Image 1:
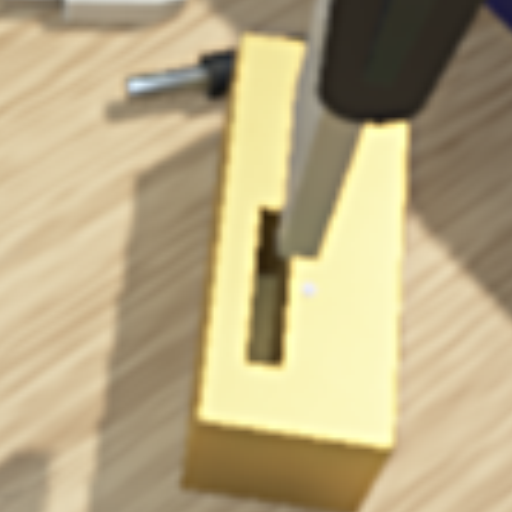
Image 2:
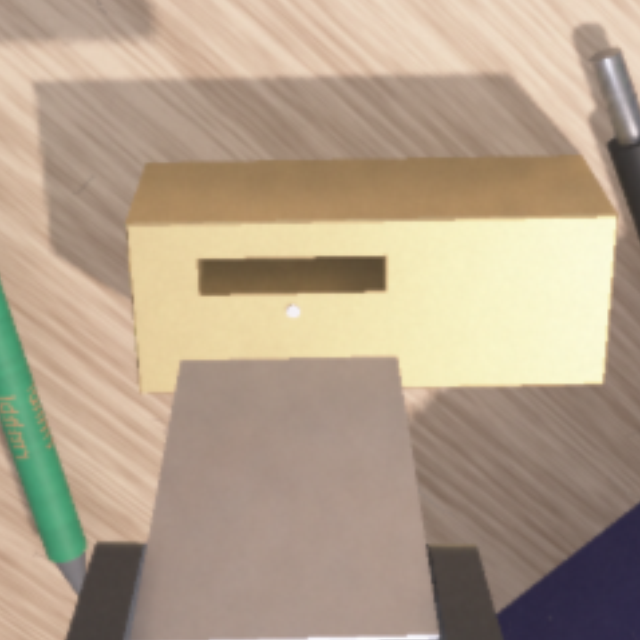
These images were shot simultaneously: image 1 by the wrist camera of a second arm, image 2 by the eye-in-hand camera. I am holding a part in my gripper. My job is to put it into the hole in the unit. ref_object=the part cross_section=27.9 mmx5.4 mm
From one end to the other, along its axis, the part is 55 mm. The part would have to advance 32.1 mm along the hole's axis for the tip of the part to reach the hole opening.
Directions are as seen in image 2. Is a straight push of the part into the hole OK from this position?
Yes. It's lined up and straight, so slide it straight in.

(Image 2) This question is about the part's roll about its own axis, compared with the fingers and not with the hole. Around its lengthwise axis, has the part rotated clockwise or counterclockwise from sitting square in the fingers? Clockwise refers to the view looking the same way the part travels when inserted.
counterclockwise
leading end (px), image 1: (305, 173)
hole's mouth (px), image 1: (271, 285)
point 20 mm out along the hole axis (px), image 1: (291, 218)
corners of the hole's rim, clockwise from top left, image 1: (259, 205), (297, 211), (284, 369), (243, 363)
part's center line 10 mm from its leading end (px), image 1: (317, 132)
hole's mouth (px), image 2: (292, 275)
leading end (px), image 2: (289, 375)
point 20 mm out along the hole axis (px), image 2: (291, 334)
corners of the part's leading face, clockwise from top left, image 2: (180, 359), (397, 354), (397, 391), (182, 396)
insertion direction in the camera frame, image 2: [-0.03, -0.41, 0.91]
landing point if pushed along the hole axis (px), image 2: (291, 274)
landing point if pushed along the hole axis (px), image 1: (270, 285)
